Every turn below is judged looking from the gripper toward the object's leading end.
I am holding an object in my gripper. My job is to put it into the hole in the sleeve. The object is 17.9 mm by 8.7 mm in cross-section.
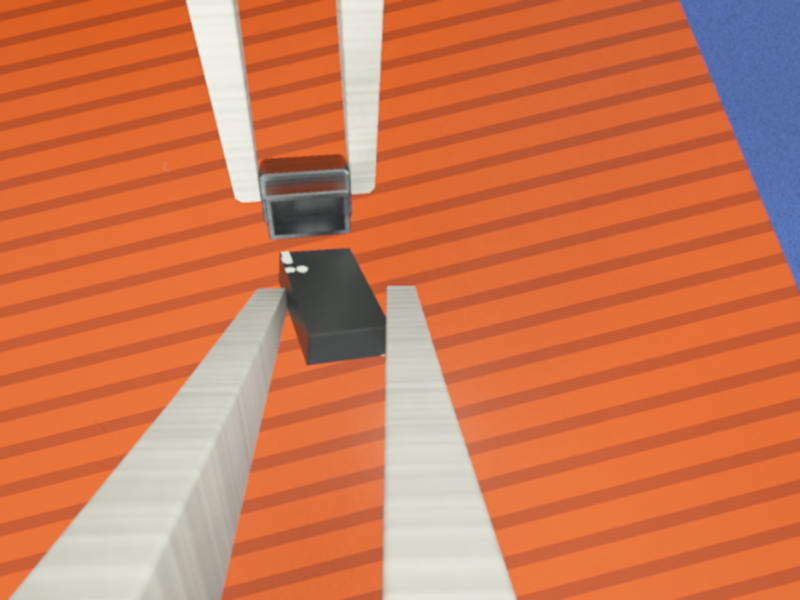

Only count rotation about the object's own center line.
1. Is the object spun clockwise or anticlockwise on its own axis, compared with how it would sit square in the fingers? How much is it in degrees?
9° clockwise
